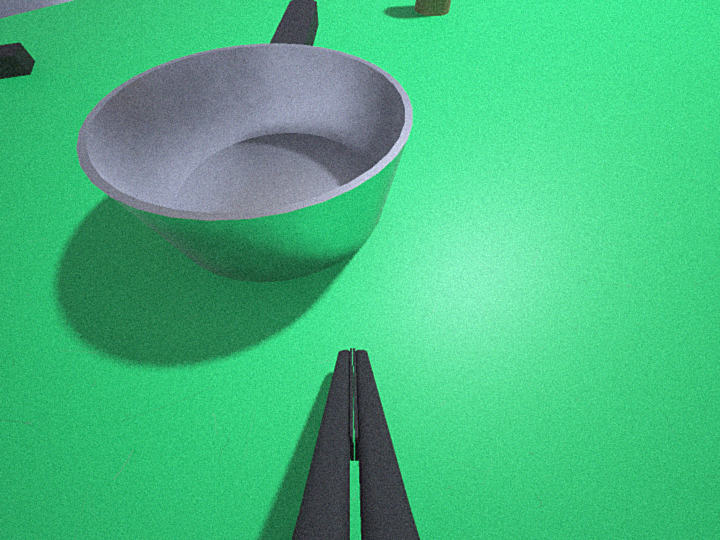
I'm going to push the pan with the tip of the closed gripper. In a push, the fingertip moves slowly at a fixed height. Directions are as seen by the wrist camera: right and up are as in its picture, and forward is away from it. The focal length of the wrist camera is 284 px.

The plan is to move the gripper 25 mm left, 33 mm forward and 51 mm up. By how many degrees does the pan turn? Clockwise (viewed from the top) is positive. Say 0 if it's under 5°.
0

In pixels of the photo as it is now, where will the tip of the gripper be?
[306, 239]

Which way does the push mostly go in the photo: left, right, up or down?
up

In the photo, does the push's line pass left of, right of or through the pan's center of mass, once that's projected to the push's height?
Through it
